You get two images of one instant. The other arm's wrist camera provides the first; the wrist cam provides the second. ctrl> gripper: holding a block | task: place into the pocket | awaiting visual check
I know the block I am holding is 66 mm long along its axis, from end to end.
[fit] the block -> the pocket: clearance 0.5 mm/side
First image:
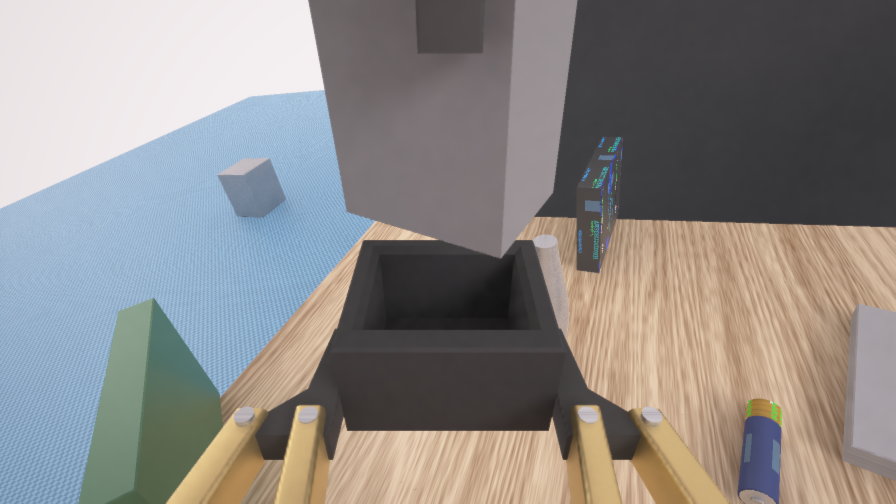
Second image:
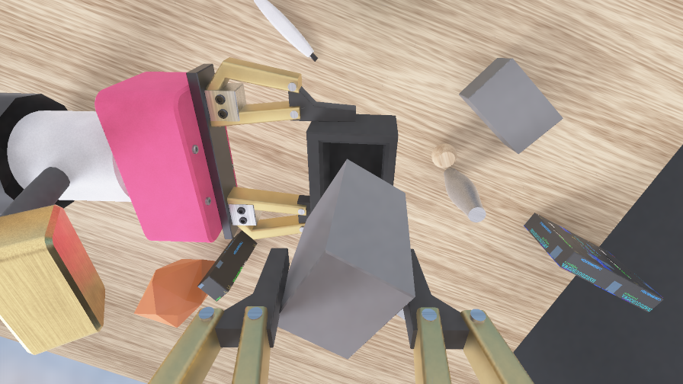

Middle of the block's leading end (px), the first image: (452, 203)
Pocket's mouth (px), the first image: (446, 282)
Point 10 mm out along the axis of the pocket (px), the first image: (446, 253)
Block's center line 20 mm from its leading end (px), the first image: (450, 127)
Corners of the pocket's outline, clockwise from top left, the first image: (378, 249), (515, 249), (531, 324), (361, 324)
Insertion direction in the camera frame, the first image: [0.00, 0.83, 0.57]
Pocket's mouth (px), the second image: (352, 180)
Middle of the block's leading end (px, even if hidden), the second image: (353, 206)
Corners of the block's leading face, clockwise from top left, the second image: (347, 159), (403, 192), (359, 246), (308, 218)
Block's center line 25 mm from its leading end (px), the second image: (349, 236)
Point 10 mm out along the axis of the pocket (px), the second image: (351, 189)
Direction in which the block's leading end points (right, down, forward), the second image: [0.11, -0.50, 0.86]
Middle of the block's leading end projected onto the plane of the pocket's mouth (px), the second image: (356, 182)
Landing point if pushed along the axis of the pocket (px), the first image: (451, 277)

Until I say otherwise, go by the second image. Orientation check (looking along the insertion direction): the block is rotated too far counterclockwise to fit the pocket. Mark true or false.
False

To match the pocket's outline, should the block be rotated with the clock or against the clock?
against

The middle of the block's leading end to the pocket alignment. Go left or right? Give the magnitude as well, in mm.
2 mm left

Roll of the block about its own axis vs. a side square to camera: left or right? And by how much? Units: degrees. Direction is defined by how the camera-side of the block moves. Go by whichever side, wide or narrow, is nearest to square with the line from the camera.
24° right

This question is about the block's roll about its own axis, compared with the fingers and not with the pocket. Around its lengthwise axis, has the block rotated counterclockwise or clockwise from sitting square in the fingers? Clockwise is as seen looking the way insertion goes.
Clockwise

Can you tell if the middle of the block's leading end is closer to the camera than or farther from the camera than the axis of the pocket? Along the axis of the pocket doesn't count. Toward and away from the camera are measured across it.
Farther

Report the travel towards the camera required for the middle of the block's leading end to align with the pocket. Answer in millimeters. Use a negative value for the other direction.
1

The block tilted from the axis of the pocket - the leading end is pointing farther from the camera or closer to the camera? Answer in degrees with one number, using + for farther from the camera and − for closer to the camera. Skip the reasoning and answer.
1
